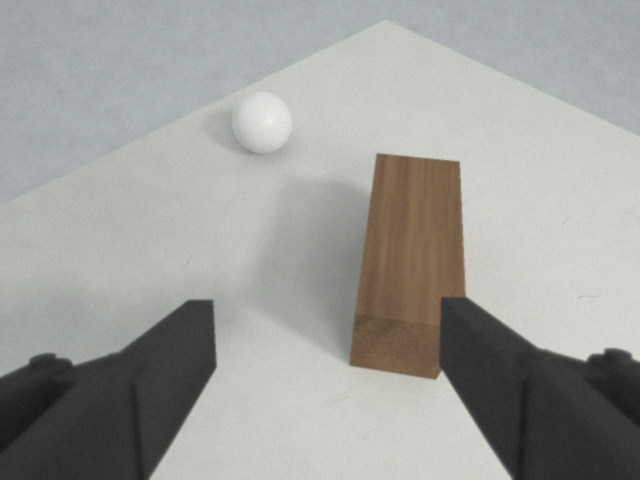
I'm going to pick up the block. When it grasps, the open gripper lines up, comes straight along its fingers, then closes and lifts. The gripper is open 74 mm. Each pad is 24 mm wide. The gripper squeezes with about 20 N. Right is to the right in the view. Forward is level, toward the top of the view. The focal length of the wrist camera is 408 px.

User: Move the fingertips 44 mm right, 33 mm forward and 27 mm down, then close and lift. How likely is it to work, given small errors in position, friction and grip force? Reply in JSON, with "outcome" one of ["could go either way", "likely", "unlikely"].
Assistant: {"outcome": "could go either way"}
